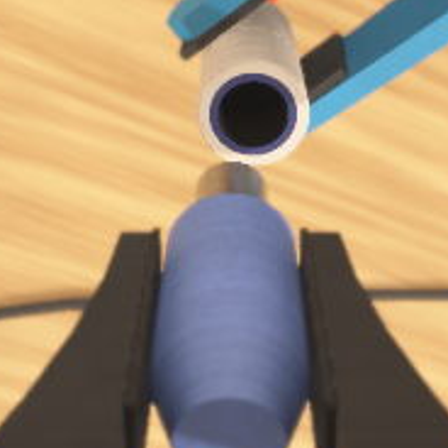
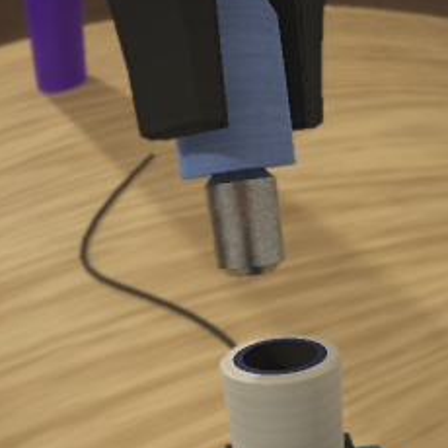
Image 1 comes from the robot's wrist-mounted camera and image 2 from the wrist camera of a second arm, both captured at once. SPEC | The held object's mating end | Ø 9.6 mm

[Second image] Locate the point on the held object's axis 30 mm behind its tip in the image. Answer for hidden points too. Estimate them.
(223, 57)
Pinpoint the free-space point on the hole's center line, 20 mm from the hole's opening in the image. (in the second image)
(265, 202)
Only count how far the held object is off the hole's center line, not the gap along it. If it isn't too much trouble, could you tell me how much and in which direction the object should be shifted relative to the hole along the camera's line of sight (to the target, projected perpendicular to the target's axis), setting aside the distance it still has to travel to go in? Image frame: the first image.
6 mm toward the camera
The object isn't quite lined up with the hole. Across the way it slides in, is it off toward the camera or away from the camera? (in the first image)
away
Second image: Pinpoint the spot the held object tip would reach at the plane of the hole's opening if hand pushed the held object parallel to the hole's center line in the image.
(259, 340)
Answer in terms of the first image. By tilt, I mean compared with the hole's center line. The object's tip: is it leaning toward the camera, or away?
toward
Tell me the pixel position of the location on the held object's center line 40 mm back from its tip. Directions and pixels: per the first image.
(229, 425)
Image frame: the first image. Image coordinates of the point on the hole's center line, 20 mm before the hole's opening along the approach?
(257, 181)
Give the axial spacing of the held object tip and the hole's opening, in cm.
1.0 cm
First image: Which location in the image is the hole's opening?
(253, 114)
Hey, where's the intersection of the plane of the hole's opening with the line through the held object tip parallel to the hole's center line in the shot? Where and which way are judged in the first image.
(231, 154)
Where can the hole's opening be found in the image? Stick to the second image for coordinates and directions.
(280, 355)
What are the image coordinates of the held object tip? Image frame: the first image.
(231, 188)
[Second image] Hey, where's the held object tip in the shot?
(252, 271)
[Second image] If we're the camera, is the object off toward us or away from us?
away from us
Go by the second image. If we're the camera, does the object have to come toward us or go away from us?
toward us
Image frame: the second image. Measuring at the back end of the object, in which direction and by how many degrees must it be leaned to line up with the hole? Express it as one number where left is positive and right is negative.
-2°
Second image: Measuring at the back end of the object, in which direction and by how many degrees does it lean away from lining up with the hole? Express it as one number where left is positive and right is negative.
+2°
